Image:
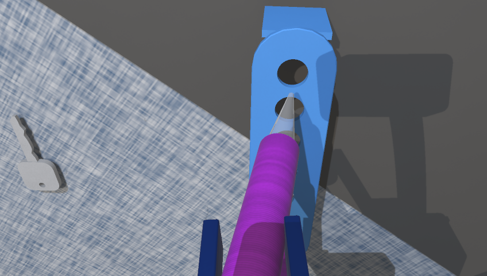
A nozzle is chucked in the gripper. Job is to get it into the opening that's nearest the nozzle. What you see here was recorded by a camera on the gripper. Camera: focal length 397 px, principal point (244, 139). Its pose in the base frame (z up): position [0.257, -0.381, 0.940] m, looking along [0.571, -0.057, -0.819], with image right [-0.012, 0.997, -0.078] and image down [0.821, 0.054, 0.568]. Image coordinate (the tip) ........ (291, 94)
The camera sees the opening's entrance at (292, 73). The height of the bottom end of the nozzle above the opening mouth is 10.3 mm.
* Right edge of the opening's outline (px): (308, 72)
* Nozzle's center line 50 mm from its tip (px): (272, 180)
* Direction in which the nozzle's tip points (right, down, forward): [0.20, -0.59, 0.78]
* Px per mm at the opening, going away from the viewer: 2.3
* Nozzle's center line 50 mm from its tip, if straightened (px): (294, 177)
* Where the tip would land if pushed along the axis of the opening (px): (290, 82)

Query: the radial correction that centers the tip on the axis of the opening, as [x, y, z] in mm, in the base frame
[-4.1, 0.4, 0.0]

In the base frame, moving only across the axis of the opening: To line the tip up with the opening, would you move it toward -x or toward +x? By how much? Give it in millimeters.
-x, 4 mm

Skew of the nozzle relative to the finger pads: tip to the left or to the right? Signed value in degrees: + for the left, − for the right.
-12.0

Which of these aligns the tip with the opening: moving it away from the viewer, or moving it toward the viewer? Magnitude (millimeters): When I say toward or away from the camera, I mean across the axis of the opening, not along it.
Toward, 4 mm

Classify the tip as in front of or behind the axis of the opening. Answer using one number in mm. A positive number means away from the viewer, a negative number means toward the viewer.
+4

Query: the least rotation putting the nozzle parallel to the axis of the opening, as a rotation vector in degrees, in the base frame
[-7, -2, 0]

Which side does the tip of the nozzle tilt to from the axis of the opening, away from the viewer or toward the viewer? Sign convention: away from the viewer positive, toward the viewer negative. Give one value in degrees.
-1.4
